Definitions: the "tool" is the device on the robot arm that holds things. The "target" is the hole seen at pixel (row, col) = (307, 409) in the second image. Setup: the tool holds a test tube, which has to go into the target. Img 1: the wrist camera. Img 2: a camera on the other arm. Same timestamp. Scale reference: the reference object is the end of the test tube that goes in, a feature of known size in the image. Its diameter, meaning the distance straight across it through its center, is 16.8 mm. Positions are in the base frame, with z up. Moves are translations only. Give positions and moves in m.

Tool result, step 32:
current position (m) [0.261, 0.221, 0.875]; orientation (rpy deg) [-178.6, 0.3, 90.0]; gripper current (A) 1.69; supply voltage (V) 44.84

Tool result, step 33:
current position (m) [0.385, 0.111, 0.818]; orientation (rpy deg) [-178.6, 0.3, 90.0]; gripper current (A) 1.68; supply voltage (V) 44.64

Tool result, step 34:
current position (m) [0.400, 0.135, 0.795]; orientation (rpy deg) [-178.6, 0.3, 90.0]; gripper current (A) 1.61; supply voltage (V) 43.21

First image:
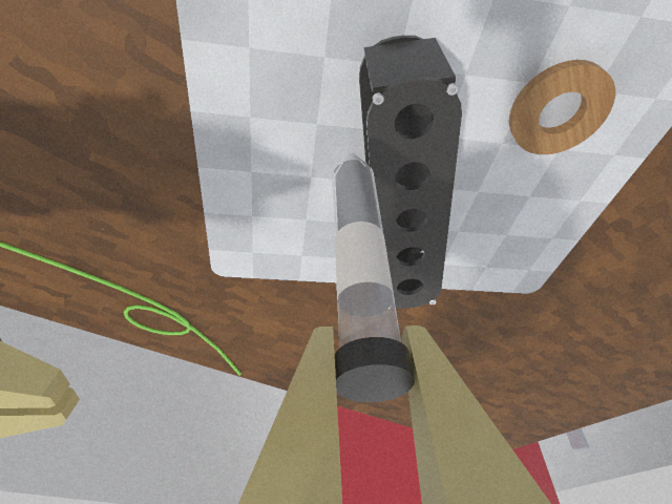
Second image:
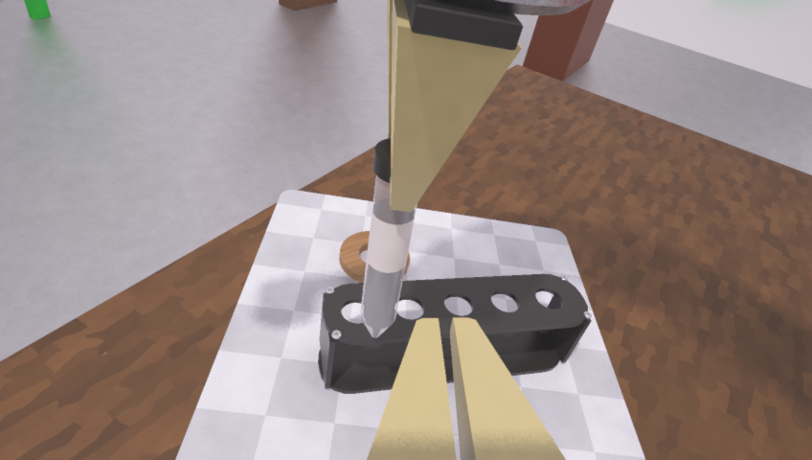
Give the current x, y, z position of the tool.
[0.400, 0.135, 0.795]
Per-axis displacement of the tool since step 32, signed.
[0.139, -0.086, -0.080]
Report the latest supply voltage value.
43.21 V
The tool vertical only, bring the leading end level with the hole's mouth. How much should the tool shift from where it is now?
[0.000, 0.000, -0.017]
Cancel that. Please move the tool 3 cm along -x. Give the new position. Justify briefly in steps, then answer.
Now at [0.400, 0.135, 0.795]
Move by [-0.030, 0.000, 0.000]
x: 0.400 - 0.030 = 0.370
y: 0.135 + 0.000 = 0.135
z: 0.795 + 0.000 = 0.795
=> [0.370, 0.135, 0.795]
